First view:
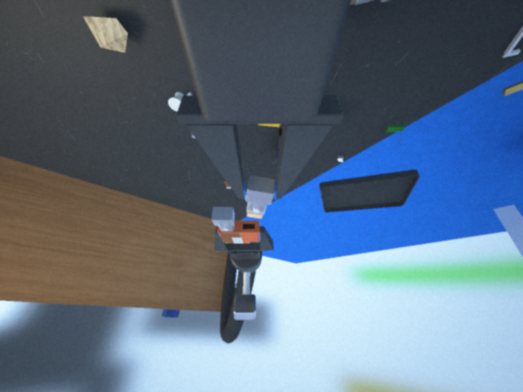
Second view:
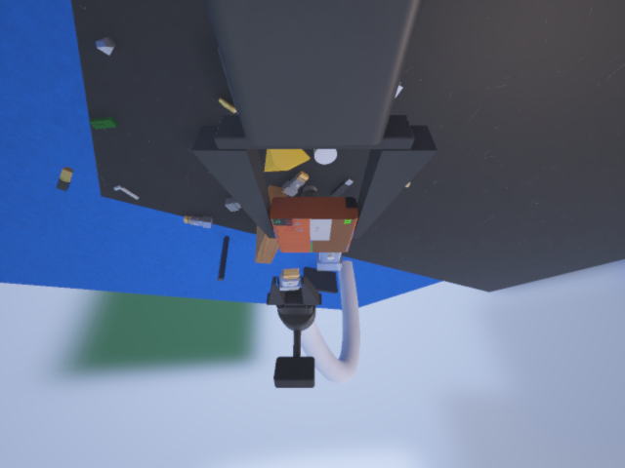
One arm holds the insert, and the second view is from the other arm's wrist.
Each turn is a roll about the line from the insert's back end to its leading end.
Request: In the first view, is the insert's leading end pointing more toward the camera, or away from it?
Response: away

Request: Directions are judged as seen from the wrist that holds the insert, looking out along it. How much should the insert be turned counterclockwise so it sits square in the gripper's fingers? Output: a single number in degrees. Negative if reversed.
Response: 6
